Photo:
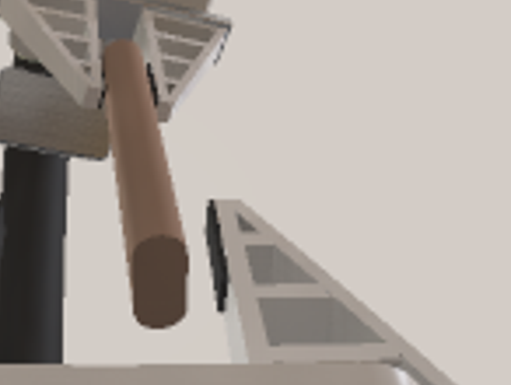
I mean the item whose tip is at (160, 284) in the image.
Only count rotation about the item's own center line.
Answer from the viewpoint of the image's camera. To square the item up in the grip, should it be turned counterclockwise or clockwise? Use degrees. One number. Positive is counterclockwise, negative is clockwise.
-18
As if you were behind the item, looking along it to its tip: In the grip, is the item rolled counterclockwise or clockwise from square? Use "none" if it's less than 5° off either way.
clockwise
